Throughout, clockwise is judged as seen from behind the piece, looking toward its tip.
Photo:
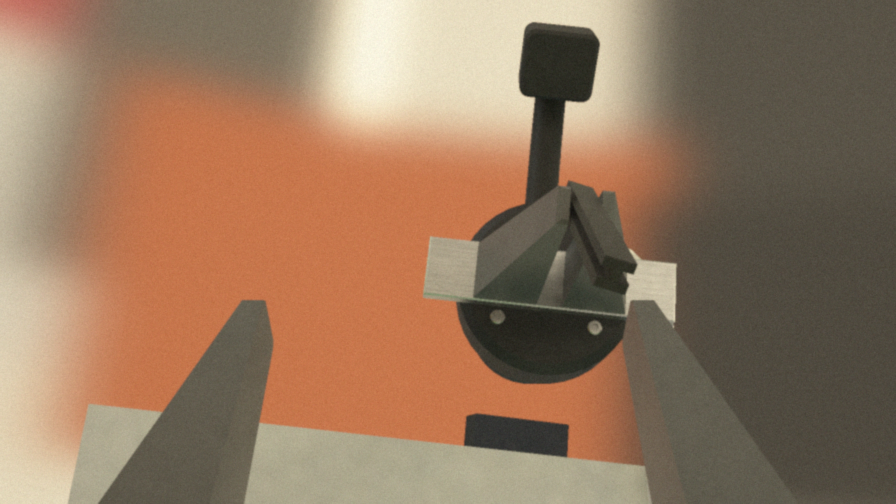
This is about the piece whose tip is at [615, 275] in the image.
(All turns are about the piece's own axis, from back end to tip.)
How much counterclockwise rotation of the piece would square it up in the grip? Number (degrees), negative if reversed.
-12

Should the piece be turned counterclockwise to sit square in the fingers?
no

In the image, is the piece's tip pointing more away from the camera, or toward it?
toward
